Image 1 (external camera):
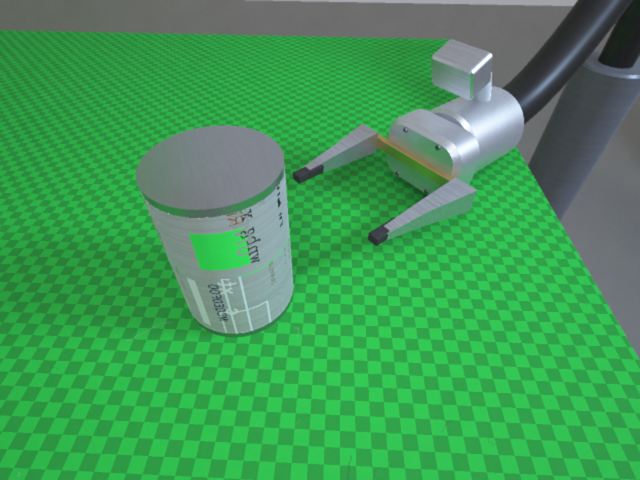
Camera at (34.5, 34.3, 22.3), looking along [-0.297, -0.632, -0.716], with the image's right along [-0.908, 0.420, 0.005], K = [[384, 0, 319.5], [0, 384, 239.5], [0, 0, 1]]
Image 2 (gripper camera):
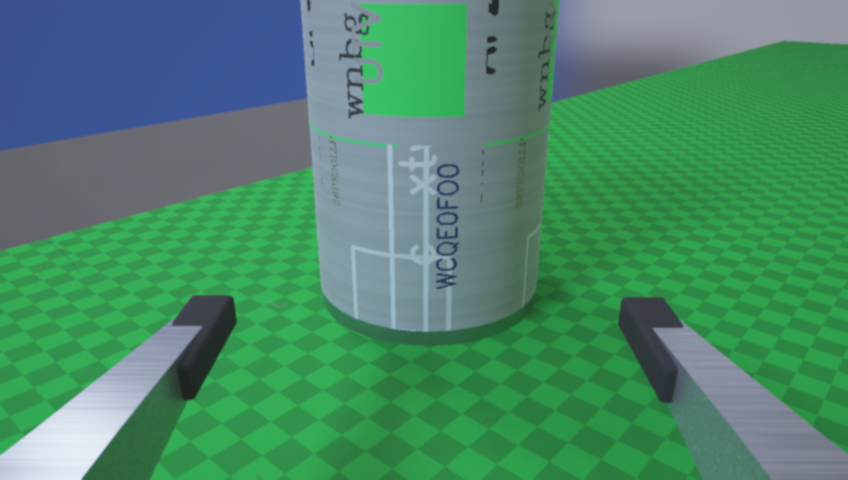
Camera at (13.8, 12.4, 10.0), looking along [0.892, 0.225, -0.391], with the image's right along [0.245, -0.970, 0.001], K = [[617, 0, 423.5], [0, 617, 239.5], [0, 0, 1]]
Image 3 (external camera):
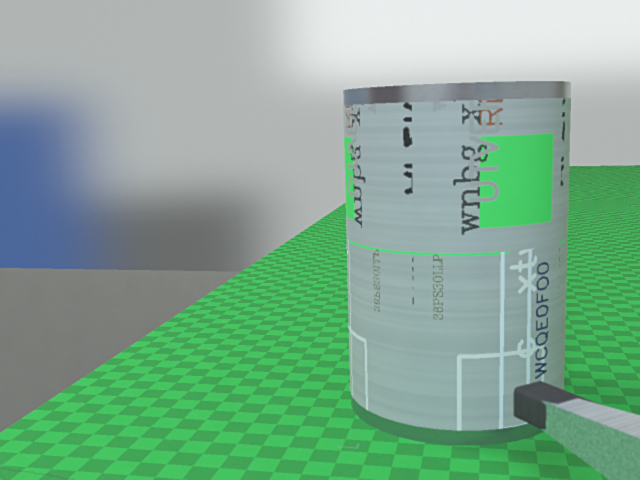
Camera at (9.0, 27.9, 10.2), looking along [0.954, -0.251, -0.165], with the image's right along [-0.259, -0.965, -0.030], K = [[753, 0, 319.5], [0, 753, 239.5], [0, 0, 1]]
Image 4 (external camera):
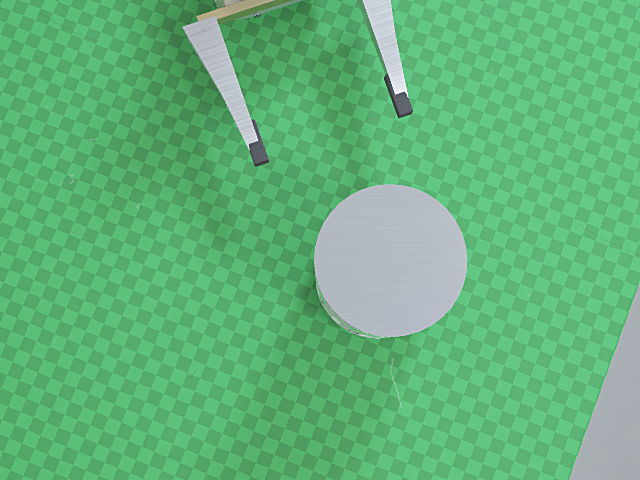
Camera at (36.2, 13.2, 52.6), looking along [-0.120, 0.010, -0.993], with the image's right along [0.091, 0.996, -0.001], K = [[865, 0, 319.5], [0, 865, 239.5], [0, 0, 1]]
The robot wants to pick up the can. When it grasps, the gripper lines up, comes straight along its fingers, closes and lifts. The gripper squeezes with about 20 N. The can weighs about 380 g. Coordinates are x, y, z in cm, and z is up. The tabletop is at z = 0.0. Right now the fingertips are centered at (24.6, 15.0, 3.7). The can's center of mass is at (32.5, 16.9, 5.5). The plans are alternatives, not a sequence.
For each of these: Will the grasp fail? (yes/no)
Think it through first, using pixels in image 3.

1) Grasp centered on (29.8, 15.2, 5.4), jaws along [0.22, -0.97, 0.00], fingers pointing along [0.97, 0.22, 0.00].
Open fingertips: (440, 278) and (629, 249)
Their height above the table: 5.4 cm
Way in: clear.
The fingers overlap it by 0.6 cm from their tips.
They only catch its edge, so the first finger pushes it aside.
Answer: yes

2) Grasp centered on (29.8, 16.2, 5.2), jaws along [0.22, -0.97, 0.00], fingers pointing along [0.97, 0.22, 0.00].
Open fingertips: (407, 288) and (601, 257)
Their height above the table: 5.2 cm
Way in: clear.
The fingers overlap it by 0.9 cm from their tips.
They meet a corner or a slope.
That's too steep for friction to hold.
Answer: yes

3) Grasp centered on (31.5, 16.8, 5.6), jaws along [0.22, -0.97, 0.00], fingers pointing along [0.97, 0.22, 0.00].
Open fingertips: (370, 266) and (559, 239)
Their height above the table: 5.6 cm
Way in: clear.
The fingers overlap it by 2.7 cm from their tips.
Width at the pads: 6.9 cm
Once gripped, the pads press on it about 20° from head-on.
Weight: about 380 g
Center of mass: (454, 249)
The pads can hold that.
Answer: no
